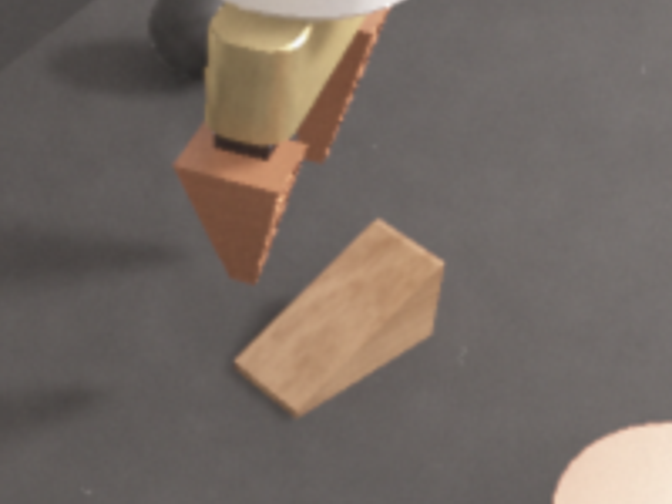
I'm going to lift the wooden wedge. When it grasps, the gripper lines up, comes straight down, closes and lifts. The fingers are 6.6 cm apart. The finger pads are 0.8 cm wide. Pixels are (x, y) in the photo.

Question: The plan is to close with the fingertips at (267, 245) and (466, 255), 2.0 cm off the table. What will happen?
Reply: It slips out as the fingers close.
